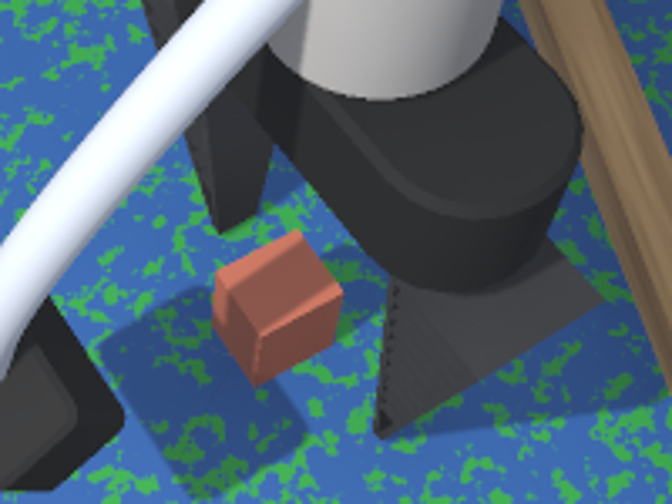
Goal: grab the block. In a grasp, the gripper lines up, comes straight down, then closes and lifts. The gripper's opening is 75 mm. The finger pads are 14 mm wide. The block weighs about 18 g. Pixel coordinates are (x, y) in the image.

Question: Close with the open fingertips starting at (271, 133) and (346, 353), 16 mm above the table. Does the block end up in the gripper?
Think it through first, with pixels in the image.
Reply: Way in: clear.
The fingers overlap it by 17 mm from their tips.
They only catch its edge, so the first finger pushes it aside.
Answer: No
